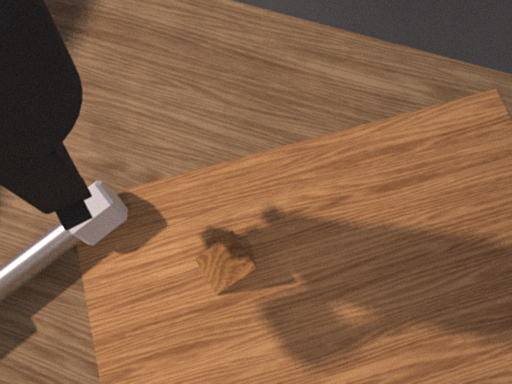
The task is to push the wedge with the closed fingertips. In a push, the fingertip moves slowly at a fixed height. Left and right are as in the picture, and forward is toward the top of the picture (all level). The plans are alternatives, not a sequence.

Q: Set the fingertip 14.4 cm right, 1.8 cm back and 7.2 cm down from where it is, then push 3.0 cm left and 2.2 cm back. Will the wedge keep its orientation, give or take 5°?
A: Yes

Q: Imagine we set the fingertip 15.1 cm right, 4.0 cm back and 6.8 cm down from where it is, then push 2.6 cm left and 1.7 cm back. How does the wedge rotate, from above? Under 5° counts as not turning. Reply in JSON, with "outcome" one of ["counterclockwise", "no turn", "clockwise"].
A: {"outcome": "clockwise"}

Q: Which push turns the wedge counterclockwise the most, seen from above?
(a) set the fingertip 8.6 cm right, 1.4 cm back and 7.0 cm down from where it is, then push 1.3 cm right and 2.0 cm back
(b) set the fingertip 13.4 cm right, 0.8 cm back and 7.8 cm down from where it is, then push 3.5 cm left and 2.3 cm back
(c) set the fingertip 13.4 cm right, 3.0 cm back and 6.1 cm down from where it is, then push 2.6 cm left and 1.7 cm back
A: (b)

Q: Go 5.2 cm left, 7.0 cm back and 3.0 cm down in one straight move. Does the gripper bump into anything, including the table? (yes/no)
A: no
